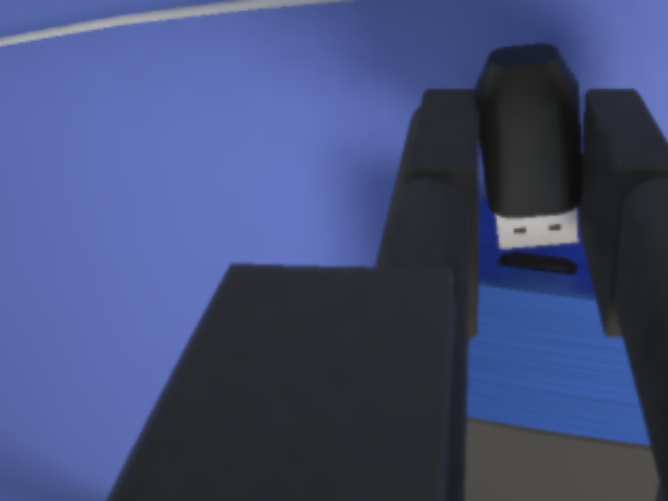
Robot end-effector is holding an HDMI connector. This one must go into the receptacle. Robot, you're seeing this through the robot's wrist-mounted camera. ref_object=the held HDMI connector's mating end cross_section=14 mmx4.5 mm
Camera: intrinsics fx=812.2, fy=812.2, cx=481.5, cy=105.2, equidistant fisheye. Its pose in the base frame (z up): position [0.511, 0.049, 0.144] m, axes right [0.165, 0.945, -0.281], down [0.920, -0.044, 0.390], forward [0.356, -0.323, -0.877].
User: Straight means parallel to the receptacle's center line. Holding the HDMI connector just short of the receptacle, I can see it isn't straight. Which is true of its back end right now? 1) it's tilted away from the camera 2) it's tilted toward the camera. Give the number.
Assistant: 2
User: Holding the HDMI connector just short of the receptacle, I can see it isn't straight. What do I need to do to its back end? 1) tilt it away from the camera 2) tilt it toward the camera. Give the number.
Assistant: 1
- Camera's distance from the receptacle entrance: 15.0 cm
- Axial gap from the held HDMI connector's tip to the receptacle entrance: 5 mm
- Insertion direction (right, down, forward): [0.03, 0.92, 0.40]
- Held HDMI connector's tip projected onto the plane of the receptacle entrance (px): (538, 259)
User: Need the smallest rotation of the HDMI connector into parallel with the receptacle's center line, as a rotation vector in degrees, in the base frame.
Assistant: [-1, -11, -1]
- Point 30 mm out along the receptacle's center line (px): (538, 113)
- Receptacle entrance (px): (538, 262)
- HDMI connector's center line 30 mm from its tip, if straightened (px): (537, 84)
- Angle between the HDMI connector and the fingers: 75 degrees
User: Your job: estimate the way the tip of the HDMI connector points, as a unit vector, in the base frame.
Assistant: [0.97, -0.12, -0.19]
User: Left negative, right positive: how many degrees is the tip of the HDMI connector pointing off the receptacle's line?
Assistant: 3°
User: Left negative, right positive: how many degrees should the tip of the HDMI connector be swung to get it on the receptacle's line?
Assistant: -3°
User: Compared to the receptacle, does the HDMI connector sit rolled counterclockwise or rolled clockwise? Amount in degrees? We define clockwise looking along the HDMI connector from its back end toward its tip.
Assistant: Counterclockwise, 16 degrees
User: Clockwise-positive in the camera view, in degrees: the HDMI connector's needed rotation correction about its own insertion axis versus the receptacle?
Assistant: 16°
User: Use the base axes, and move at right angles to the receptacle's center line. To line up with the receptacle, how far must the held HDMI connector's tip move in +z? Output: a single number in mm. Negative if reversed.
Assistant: 1
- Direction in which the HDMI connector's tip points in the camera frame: [0.10, 0.83, 0.55]
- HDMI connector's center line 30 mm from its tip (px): (527, 100)
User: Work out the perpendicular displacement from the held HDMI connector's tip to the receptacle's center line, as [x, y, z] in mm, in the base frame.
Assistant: [0.0, 0.2, 0.8]
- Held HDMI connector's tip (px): (538, 237)
